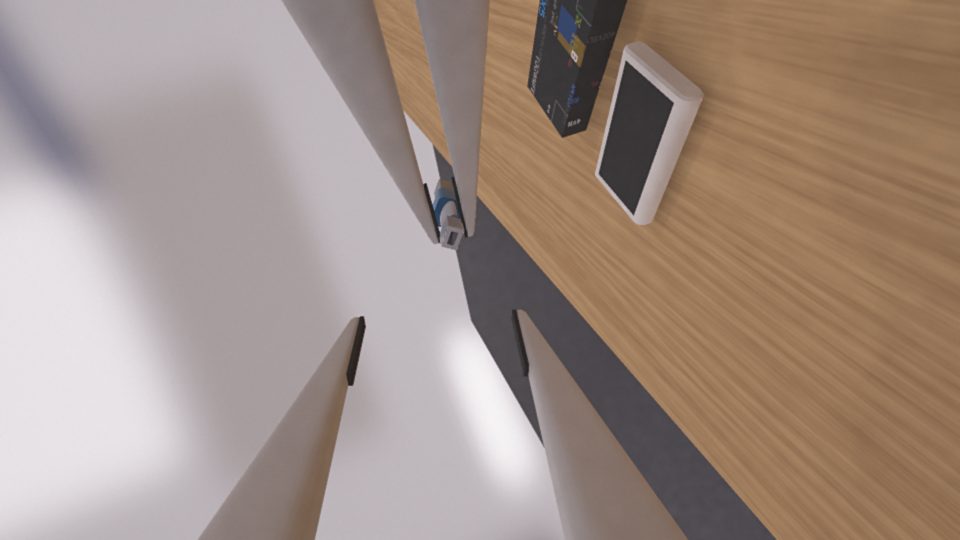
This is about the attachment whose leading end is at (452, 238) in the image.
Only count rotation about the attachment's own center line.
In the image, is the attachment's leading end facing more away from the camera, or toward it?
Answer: toward

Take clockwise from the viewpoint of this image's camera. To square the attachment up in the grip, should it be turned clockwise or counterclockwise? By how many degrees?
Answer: 31 degrees counterclockwise
